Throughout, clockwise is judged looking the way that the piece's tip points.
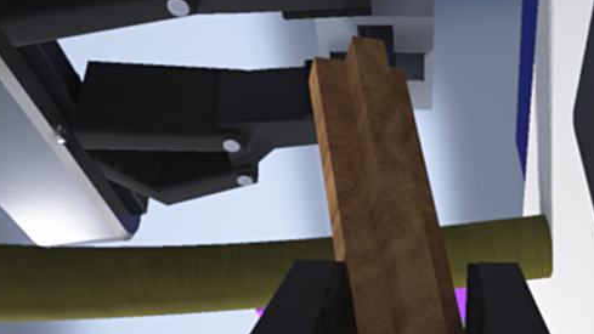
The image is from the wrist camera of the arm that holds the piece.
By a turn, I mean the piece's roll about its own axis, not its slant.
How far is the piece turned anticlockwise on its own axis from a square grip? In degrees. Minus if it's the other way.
-19
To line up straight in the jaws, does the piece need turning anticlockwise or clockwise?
Anticlockwise
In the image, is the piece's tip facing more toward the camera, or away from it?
Away
